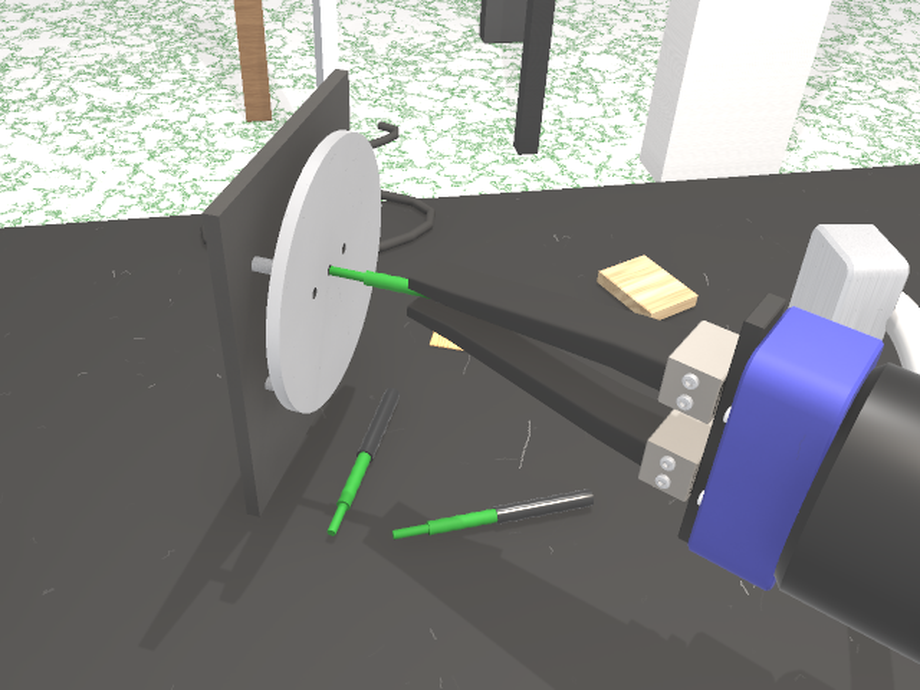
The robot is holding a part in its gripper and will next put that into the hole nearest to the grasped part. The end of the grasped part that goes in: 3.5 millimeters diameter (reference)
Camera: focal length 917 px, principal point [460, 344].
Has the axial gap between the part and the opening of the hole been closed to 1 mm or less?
Yes
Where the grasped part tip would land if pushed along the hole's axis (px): [329, 270]
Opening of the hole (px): [329, 270]
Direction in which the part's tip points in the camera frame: [-0.96, -0.21, 0.20]
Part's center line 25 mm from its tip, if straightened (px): [395, 283]
